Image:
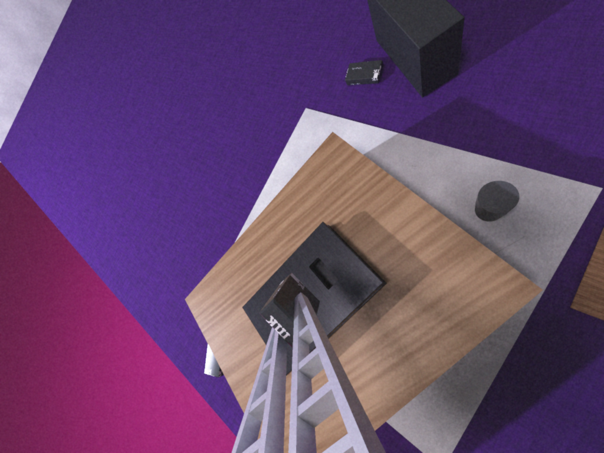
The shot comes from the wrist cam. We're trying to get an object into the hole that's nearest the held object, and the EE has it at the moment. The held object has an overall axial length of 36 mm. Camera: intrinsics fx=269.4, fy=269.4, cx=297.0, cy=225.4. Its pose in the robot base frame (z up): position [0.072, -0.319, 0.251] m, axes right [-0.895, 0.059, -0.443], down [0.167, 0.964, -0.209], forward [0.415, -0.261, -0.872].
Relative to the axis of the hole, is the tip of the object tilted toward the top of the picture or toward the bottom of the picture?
up
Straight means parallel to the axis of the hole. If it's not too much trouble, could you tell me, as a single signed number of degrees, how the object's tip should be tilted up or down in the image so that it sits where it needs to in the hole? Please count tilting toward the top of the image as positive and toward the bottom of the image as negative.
-18.5°
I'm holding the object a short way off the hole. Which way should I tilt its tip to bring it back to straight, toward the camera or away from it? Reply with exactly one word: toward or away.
toward
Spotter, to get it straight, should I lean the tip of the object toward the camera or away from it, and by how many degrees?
Toward the camera, 17.2°
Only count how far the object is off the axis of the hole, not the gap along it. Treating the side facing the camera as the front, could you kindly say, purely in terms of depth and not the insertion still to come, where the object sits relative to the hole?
In front of it
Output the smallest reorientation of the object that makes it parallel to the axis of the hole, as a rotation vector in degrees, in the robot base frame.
[21, 14, 0]
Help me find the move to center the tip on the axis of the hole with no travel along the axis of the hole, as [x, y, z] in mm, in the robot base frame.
[5.3, -12.7, 0.0]
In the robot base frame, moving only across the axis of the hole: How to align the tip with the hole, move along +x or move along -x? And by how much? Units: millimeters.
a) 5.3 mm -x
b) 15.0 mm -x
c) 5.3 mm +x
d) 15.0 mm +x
c
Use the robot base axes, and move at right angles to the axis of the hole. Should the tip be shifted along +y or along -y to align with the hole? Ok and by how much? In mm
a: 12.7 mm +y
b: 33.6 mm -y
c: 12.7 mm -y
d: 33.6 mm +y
c
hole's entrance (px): (323, 273)
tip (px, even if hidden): (300, 292)
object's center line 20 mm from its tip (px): (292, 308)
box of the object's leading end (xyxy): [281, 273, 318, 310]
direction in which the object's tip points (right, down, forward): [0.17, -0.12, 0.98]
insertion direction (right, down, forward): [0.44, 0.21, 0.87]
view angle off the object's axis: 22.5 deg
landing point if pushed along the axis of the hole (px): (332, 291)
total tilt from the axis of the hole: 25.1 deg
